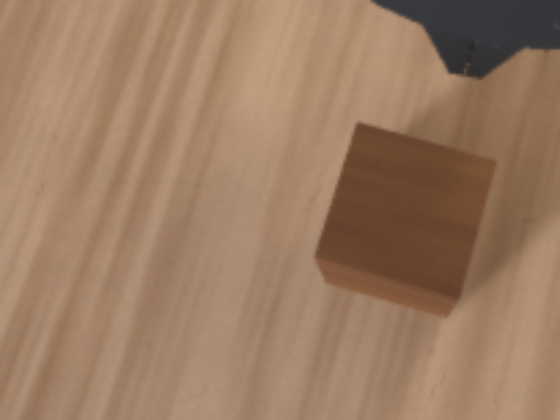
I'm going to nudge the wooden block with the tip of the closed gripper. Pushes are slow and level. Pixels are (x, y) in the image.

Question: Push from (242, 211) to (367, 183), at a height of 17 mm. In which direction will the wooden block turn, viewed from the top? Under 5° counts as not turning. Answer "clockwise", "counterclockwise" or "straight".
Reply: clockwise
